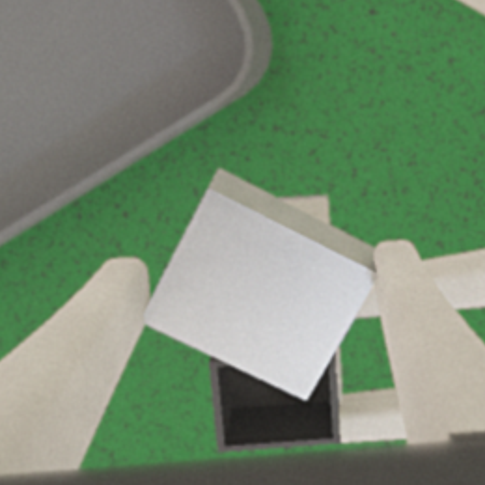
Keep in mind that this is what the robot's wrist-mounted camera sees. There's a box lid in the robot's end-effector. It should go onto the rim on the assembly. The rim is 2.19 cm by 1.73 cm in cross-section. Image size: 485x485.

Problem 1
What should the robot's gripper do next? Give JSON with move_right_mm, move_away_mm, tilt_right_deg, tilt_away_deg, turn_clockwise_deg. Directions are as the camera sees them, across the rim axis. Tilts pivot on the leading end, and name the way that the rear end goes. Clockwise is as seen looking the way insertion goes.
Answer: {"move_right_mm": 4.3, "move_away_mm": 26.7, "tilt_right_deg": 1, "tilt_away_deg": -3, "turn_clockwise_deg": -32}
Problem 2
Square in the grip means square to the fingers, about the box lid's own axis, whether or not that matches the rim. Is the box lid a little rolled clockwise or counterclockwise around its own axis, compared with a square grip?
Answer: Clockwise
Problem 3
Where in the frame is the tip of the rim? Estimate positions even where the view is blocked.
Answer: (276, 403)
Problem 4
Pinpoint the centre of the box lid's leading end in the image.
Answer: (264, 268)
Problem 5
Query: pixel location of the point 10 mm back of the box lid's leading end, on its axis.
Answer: (260, 291)
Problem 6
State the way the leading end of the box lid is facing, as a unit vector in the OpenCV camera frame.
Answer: [-0.05, -0.29, 0.96]
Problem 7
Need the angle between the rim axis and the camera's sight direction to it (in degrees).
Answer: 25°
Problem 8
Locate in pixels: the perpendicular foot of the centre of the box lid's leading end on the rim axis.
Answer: (274, 424)
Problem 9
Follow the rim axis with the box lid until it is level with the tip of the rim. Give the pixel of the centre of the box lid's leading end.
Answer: (267, 254)
